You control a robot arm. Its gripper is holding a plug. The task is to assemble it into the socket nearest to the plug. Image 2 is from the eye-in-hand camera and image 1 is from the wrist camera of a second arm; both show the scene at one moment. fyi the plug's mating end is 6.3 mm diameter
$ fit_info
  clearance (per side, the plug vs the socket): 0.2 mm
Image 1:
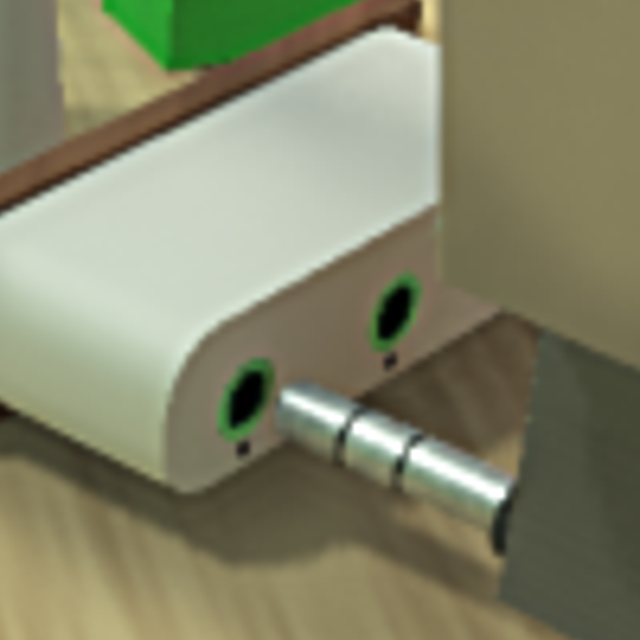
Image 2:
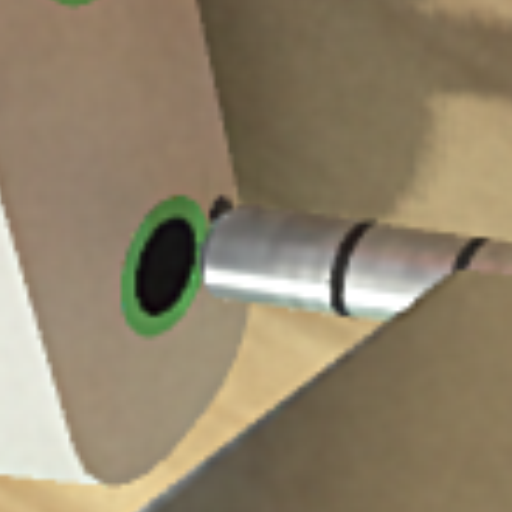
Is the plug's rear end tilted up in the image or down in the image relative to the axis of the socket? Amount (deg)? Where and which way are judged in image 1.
0°
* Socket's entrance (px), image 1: (245, 399)

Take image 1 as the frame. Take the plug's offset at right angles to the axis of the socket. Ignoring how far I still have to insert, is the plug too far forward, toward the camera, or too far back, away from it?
It's too far back.

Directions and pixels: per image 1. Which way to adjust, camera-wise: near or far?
Near.
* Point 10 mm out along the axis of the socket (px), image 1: (320, 434)
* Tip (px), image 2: (219, 248)
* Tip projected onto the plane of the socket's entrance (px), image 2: (159, 242)
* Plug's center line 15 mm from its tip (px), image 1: (400, 457)
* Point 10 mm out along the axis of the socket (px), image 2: (317, 282)
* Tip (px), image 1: (287, 405)

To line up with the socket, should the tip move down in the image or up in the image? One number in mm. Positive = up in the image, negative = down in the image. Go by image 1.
-1

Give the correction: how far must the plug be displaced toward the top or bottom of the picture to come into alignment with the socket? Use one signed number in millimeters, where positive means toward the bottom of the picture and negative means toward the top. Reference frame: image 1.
+1 mm

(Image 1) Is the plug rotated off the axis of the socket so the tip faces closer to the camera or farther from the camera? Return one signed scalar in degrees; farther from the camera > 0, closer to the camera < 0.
+2
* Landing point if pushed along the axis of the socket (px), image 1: (258, 391)
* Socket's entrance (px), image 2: (165, 265)

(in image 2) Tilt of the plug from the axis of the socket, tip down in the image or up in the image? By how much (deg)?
2° up

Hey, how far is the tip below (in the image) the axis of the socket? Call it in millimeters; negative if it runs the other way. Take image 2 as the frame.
-1

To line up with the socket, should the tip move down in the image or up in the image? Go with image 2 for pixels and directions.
Down
